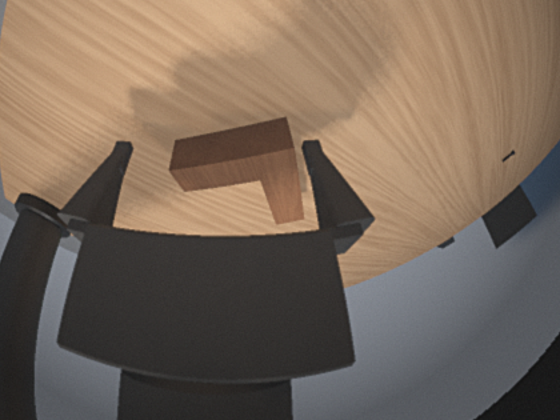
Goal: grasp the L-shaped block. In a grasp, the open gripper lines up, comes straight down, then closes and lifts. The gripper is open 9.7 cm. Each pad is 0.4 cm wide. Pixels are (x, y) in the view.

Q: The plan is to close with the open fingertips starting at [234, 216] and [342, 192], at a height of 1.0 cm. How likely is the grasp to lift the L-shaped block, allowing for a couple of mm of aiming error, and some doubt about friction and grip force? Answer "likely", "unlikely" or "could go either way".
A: could go either way
